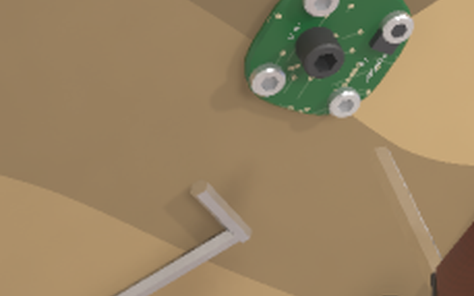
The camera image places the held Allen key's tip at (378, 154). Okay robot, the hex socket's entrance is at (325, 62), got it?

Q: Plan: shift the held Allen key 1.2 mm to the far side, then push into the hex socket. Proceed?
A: Not yet. Tilt the held Allen key's rear end 2° right and 4° to the far side, pivoting on its leading end. Then make that move, and push it straight in.
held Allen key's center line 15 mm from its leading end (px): (410, 221)
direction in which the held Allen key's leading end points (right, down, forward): [-0.35, -0.64, 0.68]
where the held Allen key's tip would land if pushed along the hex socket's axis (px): (325, 57)
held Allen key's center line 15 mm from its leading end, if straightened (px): (416, 222)
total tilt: 4°
